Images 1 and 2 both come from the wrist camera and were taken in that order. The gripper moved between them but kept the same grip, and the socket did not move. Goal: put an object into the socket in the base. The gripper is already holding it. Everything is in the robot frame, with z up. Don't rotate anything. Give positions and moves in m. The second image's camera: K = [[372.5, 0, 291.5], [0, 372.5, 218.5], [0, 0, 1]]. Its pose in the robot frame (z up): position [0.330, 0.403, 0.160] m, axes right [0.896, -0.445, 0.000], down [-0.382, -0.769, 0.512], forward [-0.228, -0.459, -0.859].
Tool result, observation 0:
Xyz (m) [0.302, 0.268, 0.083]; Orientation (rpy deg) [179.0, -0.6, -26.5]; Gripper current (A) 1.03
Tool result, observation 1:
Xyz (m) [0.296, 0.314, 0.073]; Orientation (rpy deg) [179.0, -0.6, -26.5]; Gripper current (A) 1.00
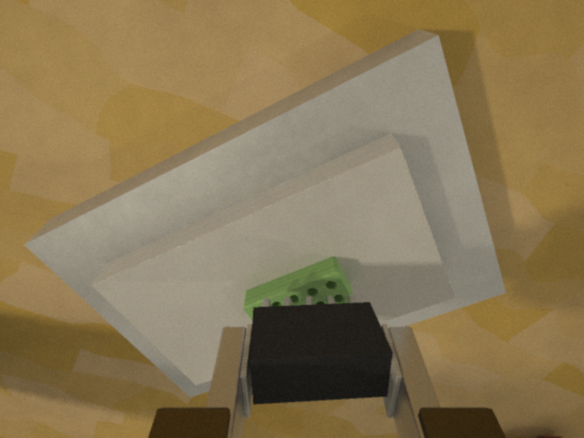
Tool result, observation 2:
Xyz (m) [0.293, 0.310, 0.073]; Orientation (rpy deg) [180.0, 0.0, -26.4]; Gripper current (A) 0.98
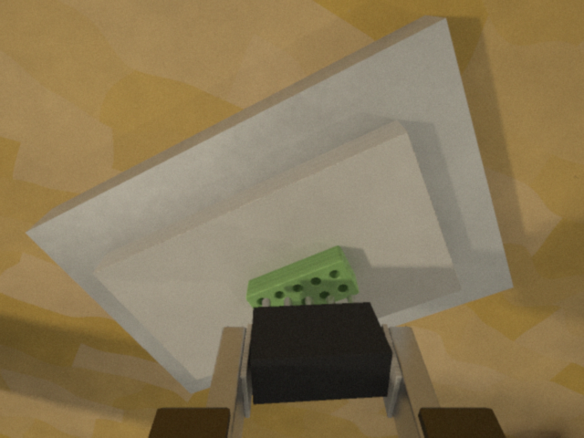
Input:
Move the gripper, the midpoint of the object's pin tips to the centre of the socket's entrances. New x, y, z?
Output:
[0.290, 0.310, 0.065]
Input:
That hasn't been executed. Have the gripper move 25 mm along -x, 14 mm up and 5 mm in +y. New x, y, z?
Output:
[0.268, 0.315, 0.087]
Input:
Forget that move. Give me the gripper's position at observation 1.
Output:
[0.296, 0.314, 0.073]
